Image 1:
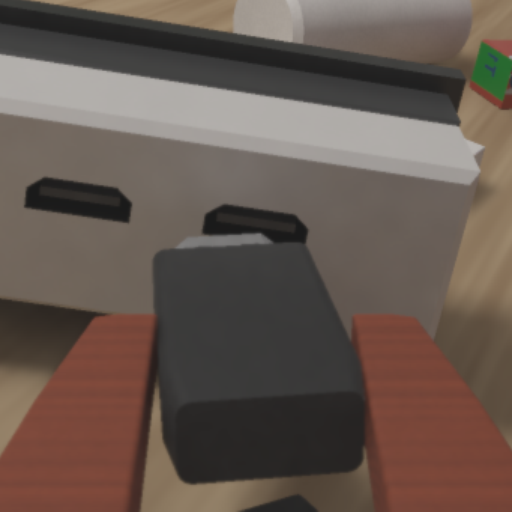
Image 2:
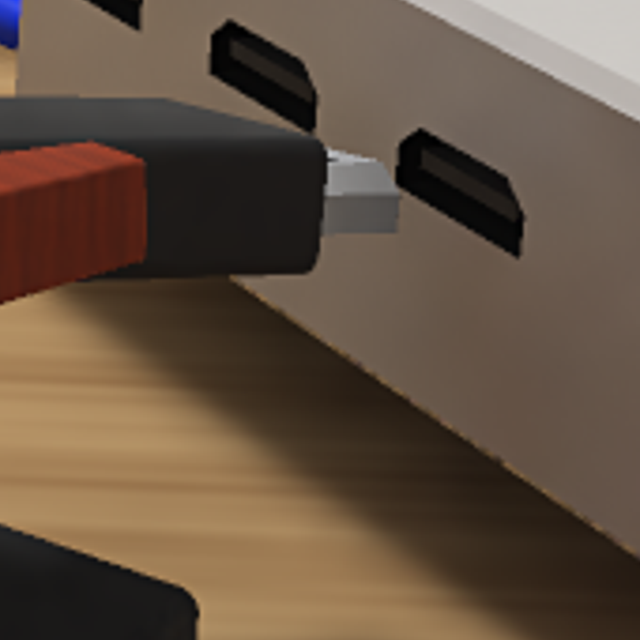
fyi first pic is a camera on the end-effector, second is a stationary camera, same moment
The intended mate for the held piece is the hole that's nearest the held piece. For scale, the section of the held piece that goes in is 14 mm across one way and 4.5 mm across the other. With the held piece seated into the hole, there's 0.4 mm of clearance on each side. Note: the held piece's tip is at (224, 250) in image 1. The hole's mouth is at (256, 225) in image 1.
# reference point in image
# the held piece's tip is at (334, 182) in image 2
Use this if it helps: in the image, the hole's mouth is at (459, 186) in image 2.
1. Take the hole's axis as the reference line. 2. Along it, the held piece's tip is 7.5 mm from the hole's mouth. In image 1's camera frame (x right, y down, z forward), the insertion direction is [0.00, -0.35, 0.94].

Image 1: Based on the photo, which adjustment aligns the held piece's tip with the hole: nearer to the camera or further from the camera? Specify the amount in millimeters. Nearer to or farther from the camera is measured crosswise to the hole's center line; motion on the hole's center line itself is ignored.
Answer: 0.5 mm further
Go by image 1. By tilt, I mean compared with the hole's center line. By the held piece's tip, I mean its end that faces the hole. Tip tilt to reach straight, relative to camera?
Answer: 8° toward the camera.
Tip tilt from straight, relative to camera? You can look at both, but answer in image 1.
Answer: 8° away from the camera.
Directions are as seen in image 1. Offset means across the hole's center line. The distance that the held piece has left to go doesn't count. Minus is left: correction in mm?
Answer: 4.4 mm
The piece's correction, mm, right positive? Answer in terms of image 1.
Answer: 4.4 mm
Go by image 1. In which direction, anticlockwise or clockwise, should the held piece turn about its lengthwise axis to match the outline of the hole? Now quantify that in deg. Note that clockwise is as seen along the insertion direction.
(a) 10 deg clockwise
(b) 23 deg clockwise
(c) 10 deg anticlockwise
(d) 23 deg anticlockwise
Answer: a
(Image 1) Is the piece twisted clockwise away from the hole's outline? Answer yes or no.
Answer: No
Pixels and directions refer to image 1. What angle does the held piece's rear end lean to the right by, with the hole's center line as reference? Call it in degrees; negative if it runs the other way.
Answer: 7
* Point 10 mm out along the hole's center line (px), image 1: (257, 263)
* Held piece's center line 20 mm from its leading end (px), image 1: (241, 319)
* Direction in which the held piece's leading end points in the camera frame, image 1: [-0.12, -0.21, 0.97]
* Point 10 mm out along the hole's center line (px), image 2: (341, 205)
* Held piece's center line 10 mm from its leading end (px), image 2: (224, 183)
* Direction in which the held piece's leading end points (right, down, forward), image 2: [0.82, 0.04, 0.58]
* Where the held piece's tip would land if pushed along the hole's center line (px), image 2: (421, 168)
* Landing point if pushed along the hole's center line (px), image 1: (225, 222)
